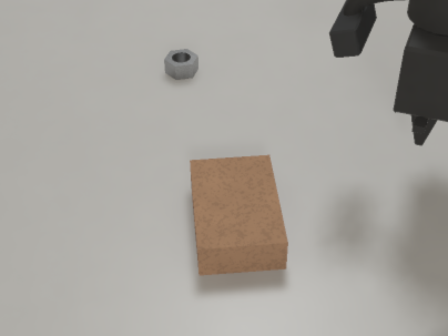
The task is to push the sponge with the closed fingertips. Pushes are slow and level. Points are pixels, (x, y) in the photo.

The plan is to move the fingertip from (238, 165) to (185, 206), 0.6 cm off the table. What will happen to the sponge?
It slides, and turns counterclockwise by about 35° (seen from above).
